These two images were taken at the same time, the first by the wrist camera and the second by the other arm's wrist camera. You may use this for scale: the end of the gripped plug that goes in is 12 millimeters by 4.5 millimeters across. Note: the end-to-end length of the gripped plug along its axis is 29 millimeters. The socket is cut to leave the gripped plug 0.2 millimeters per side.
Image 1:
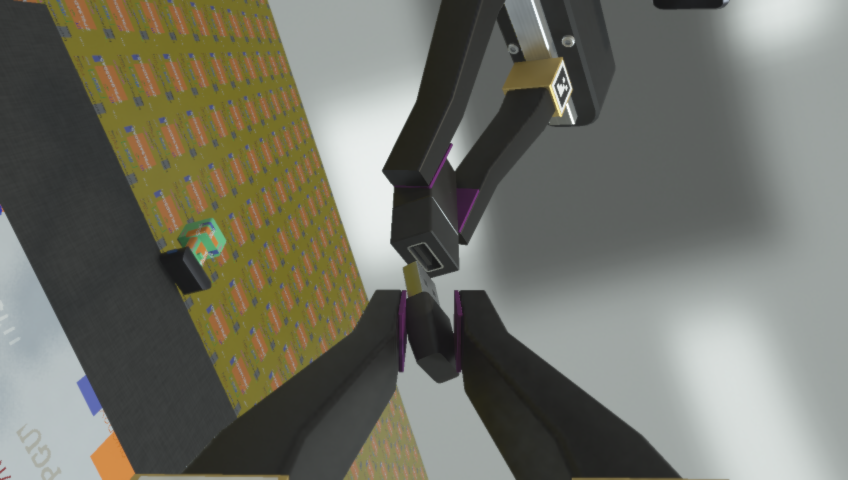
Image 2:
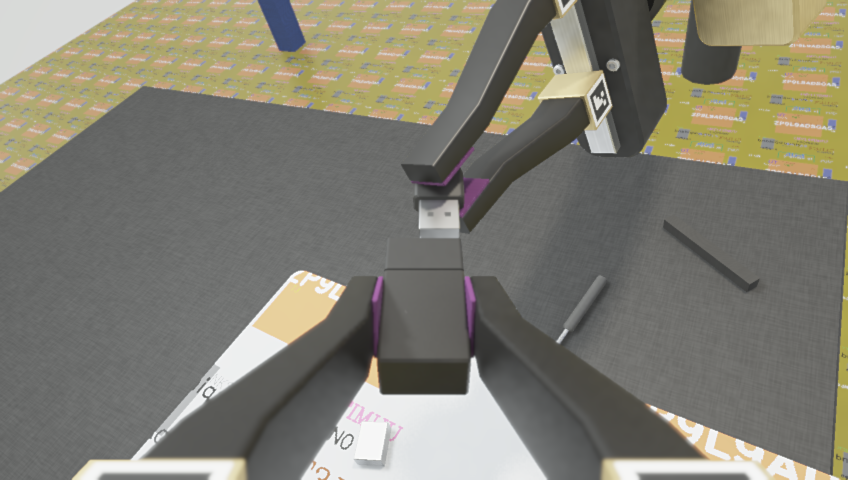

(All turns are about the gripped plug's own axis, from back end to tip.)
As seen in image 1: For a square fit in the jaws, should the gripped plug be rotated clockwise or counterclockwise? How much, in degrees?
Clockwise, 25 degrees
